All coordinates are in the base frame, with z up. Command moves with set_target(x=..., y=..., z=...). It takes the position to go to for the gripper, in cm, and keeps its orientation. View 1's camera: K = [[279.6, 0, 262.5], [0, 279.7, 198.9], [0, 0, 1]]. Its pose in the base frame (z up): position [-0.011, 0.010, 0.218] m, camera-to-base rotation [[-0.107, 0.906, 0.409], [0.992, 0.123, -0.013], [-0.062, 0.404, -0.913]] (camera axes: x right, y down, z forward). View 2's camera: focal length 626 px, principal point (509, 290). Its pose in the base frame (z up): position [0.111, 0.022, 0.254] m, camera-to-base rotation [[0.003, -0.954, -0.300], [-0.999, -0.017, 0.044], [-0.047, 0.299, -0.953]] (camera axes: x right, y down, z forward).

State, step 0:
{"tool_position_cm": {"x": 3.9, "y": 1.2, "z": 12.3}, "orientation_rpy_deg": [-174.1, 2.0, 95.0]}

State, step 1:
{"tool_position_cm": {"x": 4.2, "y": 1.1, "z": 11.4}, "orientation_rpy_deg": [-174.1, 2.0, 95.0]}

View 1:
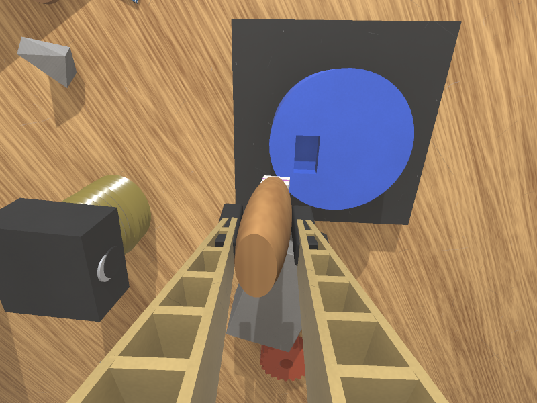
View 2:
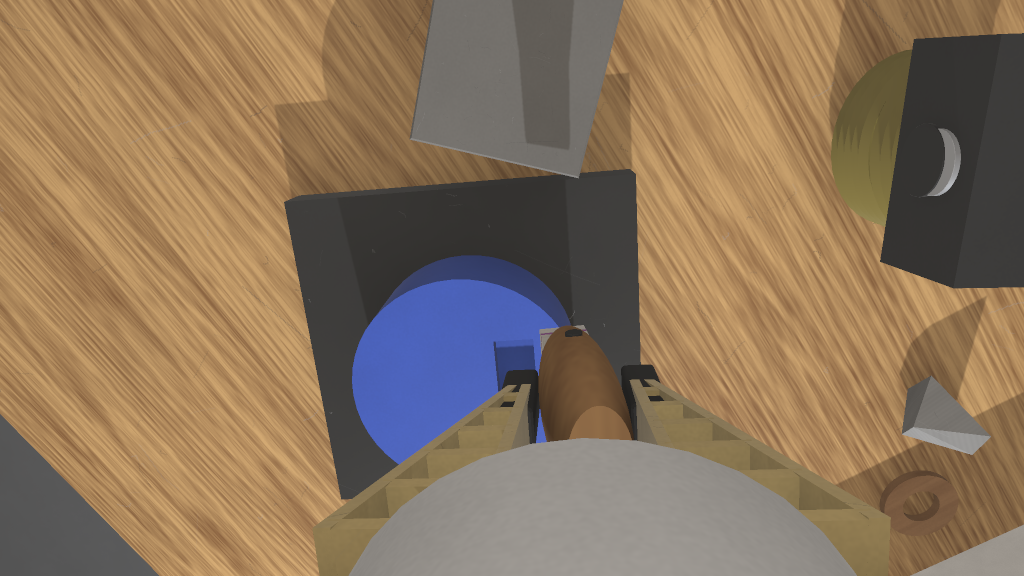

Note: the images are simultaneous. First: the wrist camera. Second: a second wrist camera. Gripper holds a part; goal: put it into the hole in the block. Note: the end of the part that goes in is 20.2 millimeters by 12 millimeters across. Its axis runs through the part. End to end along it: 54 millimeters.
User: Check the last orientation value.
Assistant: [-174.1, 2.0, 95.0]
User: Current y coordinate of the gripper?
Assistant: 1.1
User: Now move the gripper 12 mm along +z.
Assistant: set_target(x=4.2, y=1.1, z=12.6)
